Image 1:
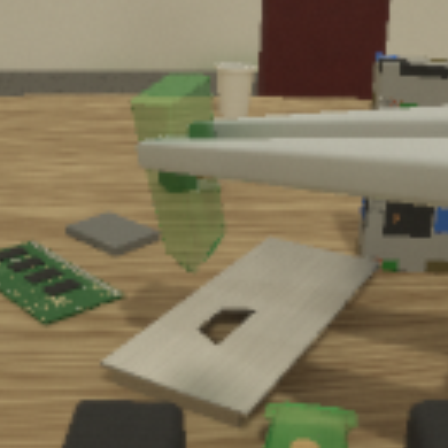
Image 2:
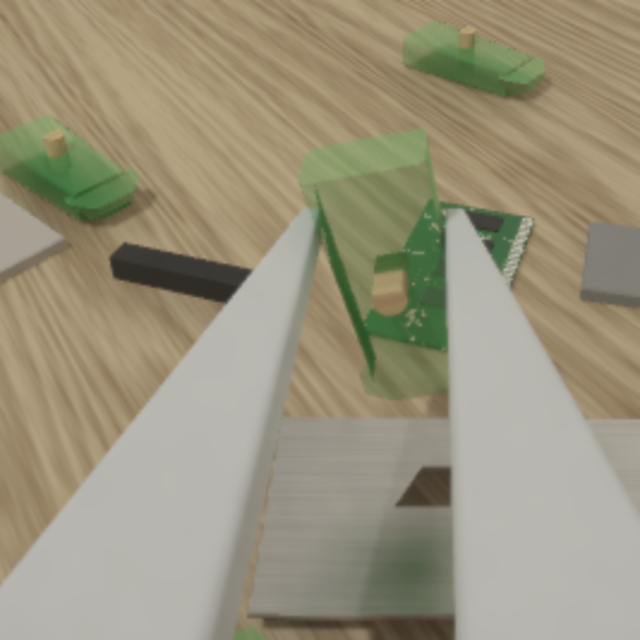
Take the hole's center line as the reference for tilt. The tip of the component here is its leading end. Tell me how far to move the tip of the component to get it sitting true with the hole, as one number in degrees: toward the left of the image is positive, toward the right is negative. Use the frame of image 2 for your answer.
12.1°
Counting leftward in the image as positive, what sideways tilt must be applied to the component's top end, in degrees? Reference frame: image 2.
-12.1°
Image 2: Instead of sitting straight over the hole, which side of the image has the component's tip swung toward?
Right
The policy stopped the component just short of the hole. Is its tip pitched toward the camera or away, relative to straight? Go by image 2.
Its tip is pitched toward the camera.
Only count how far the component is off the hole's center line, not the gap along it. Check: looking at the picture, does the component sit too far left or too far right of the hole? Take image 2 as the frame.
Too far left
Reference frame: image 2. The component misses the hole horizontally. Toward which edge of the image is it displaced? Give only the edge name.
left
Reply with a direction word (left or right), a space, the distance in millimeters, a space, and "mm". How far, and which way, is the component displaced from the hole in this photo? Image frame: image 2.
left 8 mm
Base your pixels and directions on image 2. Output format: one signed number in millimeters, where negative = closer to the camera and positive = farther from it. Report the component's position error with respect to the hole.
6
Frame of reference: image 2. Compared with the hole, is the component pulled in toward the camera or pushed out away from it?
Pushed out
